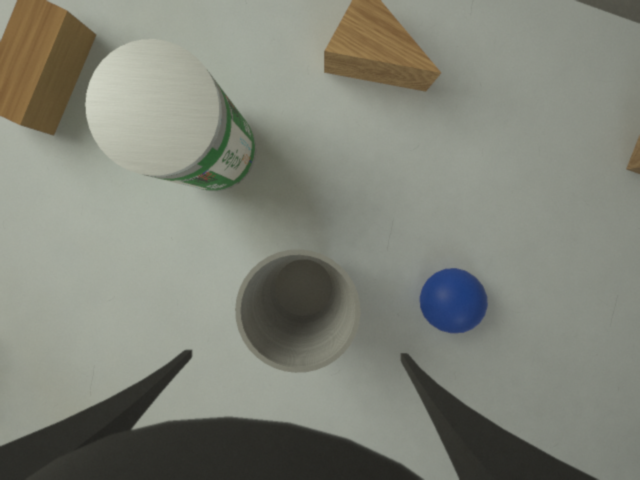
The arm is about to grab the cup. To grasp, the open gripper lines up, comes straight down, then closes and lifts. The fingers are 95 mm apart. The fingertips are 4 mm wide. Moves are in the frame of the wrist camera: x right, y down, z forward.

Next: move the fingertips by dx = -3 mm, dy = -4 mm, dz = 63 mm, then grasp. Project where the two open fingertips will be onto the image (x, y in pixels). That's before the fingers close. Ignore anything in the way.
(224, 313) and (372, 315)

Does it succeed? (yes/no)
no

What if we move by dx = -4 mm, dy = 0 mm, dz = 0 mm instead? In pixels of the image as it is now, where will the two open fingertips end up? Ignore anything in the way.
(184, 353) and (392, 356)

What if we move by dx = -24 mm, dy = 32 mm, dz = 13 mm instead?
(153, 409) and (345, 412)
